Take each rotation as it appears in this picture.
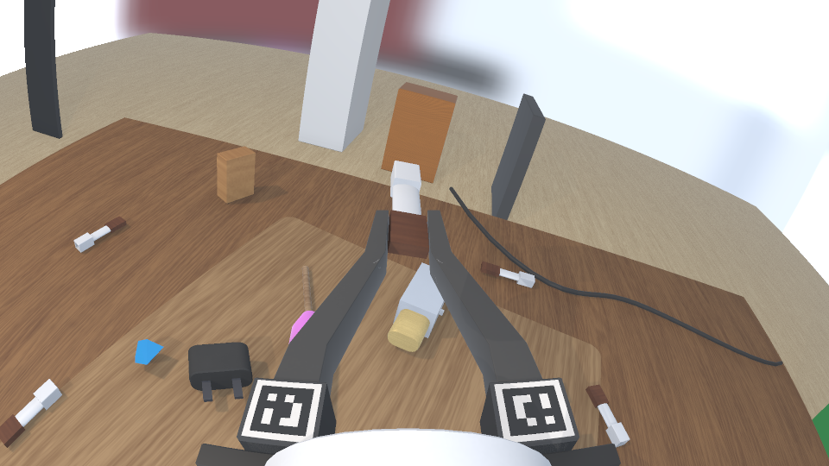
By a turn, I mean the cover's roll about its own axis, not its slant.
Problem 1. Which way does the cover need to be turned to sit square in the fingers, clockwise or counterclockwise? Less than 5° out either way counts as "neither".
counterclockwise

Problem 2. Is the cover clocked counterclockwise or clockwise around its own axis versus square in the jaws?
clockwise

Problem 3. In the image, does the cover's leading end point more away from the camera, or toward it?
away
